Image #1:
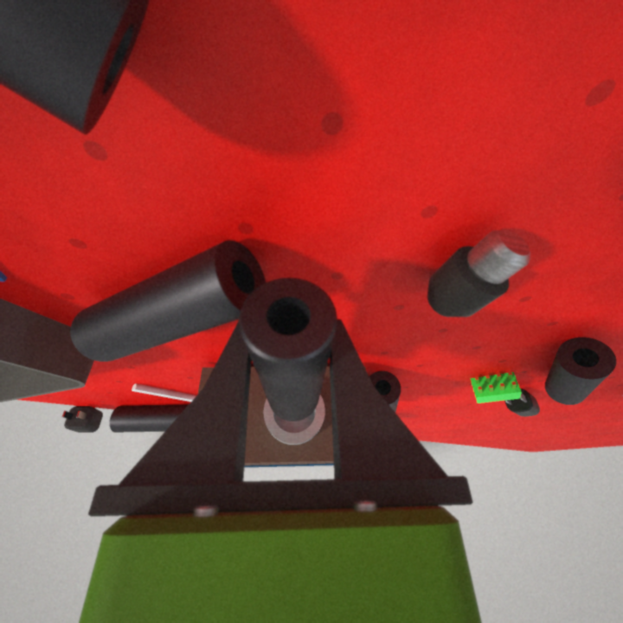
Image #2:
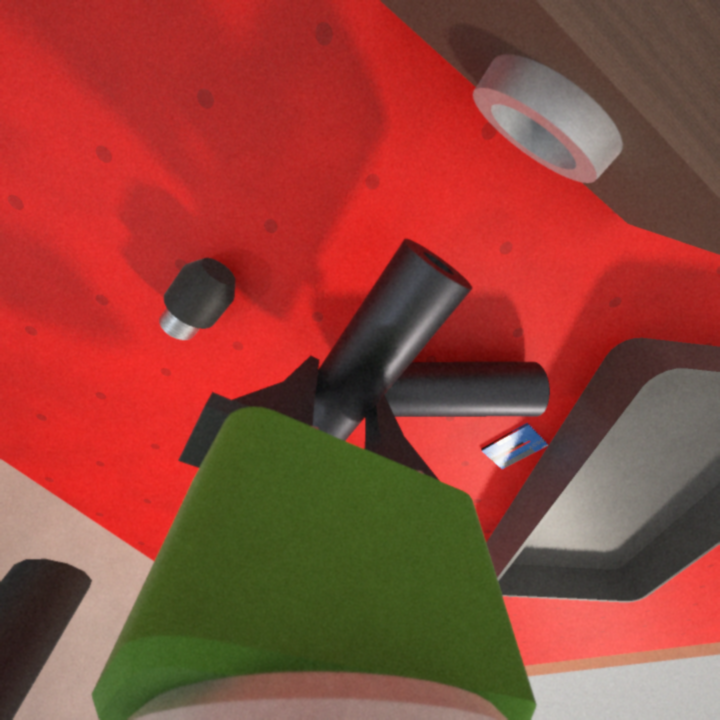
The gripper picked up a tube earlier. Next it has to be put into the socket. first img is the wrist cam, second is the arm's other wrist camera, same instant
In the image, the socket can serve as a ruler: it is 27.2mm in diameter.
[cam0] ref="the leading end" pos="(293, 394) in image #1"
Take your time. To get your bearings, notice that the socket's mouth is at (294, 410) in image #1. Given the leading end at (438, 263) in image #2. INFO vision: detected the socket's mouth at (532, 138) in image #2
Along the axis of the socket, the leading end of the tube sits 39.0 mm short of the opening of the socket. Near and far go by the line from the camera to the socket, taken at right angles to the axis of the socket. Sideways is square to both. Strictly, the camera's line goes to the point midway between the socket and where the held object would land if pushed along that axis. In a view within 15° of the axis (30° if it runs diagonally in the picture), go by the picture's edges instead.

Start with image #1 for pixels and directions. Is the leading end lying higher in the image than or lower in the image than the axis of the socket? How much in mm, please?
0.0 mm
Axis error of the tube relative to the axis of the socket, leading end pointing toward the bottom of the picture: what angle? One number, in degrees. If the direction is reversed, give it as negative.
0
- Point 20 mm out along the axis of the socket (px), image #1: (294, 402)
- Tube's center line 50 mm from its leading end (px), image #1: (291, 360)
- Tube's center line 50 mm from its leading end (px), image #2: (357, 372)
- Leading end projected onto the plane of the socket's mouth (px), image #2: (532, 138)
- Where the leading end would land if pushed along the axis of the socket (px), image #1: (294, 410)
